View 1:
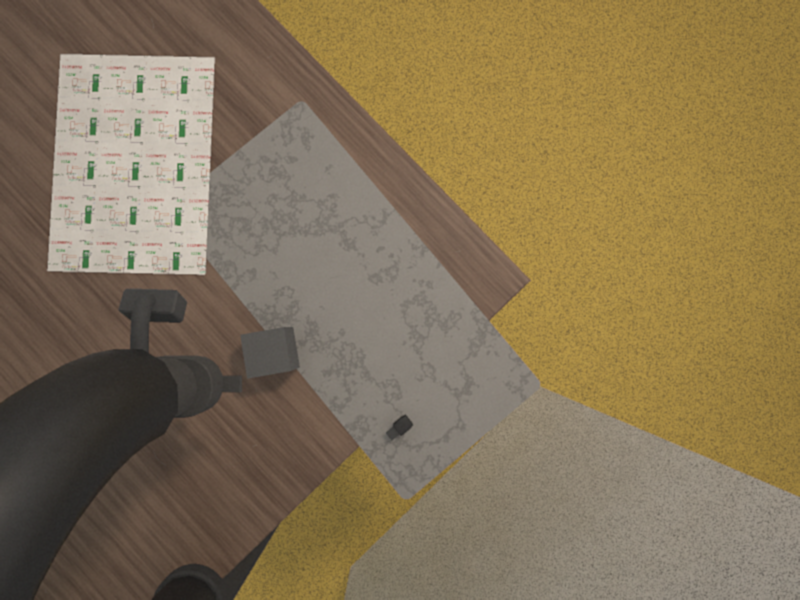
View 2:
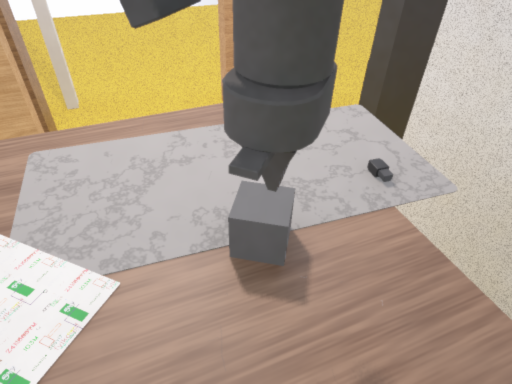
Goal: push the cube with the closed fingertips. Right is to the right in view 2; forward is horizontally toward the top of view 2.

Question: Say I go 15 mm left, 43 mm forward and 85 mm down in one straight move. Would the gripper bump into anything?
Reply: Yes.
